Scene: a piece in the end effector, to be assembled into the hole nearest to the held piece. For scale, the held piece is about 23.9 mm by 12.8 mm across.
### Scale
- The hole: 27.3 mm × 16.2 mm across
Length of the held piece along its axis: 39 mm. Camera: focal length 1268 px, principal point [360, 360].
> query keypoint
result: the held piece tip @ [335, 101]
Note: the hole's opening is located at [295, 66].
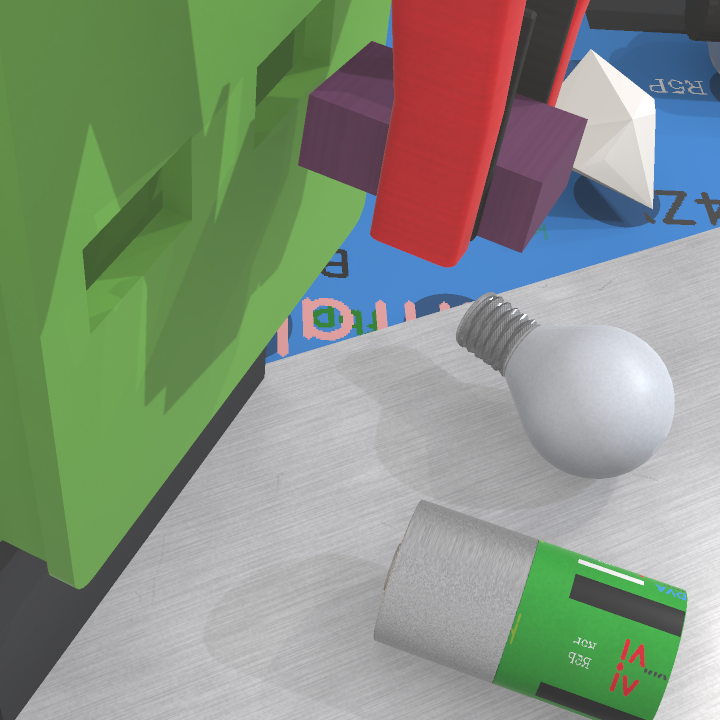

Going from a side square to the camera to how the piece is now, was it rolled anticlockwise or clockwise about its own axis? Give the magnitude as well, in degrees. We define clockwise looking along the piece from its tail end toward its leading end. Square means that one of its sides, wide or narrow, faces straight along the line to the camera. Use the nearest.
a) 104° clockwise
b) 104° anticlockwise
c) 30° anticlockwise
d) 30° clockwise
c

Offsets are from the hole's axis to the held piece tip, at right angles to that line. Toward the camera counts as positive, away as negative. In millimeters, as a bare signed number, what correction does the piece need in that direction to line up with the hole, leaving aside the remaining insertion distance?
2.7

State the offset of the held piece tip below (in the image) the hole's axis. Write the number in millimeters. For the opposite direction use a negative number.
3.0

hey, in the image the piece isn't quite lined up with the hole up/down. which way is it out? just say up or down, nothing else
down

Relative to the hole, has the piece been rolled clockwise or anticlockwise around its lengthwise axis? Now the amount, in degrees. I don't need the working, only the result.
clockwise, 9°

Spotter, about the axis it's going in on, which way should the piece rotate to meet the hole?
Counterclockwise

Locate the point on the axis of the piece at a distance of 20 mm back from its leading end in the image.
[446, 143]

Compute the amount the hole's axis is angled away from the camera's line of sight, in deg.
70°

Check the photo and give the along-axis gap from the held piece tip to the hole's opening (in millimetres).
7.6 mm

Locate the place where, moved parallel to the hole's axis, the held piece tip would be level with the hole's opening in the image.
[294, 86]

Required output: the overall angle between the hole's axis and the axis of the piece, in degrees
0°
